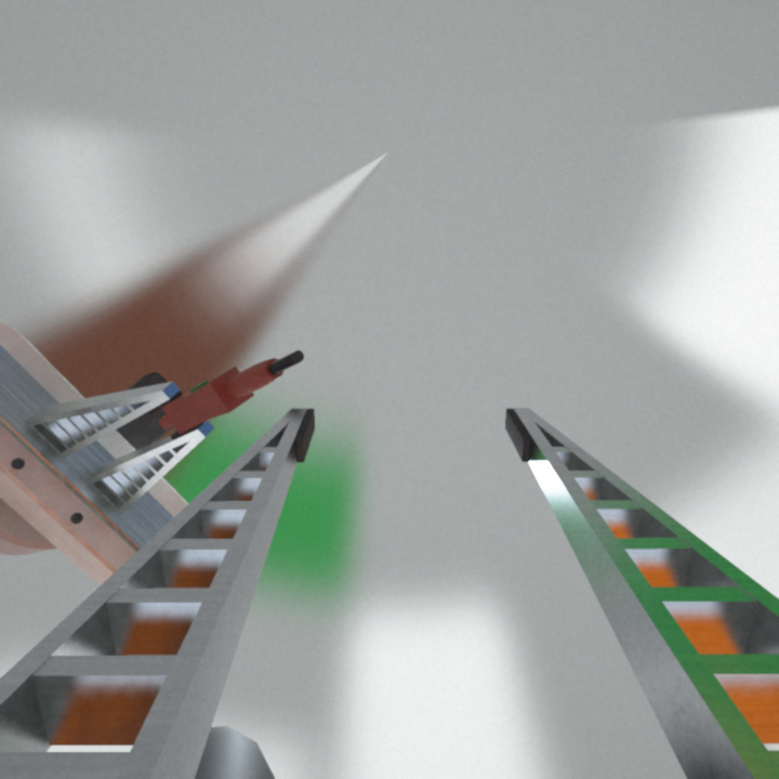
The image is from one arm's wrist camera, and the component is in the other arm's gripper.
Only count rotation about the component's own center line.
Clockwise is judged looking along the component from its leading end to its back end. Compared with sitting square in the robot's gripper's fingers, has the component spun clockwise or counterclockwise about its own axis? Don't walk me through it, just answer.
clockwise

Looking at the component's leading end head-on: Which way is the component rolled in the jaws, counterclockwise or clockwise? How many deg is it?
10° clockwise

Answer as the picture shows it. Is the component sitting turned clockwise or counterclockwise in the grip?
clockwise
